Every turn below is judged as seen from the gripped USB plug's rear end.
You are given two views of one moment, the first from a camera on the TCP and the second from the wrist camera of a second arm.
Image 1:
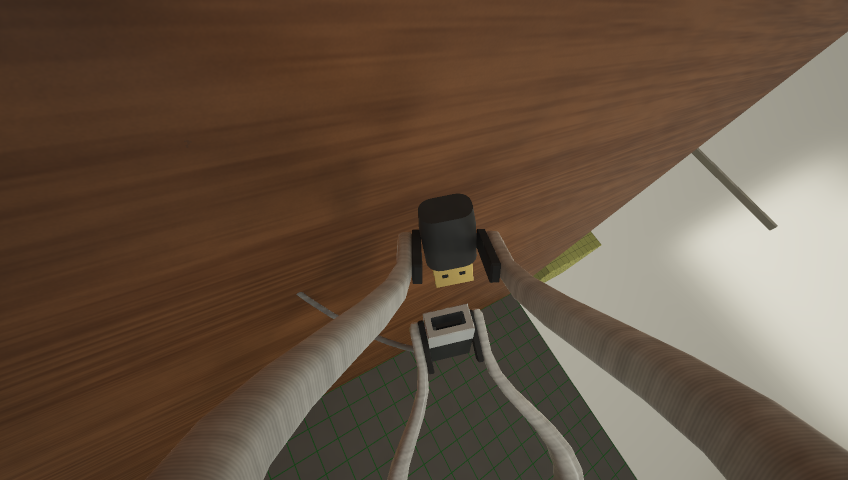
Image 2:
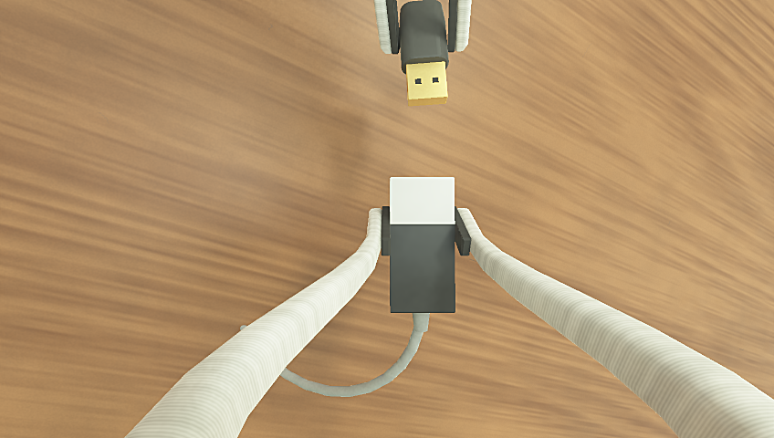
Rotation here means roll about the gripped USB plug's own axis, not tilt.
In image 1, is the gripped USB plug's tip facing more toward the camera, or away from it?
Away

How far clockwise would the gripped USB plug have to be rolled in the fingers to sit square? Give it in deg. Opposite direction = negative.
7

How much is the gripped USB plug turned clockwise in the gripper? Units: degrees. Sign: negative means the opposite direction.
-7
